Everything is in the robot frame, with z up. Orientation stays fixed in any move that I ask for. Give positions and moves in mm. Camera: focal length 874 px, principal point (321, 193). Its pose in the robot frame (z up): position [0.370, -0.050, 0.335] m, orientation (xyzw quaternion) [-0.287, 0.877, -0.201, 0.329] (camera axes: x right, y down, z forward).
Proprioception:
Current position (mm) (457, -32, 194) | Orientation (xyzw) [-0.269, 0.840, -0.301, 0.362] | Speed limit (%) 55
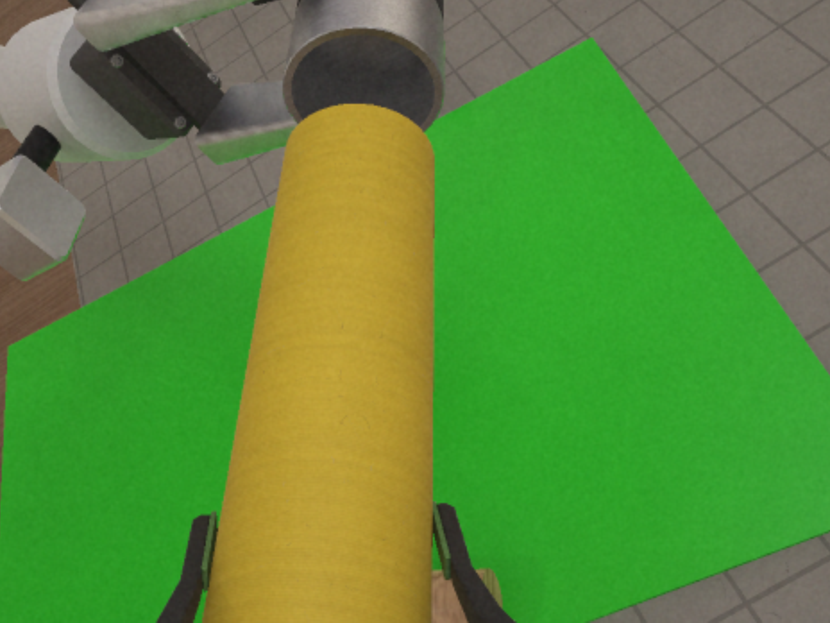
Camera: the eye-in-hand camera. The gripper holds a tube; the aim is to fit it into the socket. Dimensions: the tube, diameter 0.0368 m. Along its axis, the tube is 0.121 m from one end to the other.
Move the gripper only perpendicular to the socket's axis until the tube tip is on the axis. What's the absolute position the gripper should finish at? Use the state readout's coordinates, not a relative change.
(457, -33, 197)
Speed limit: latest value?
55%
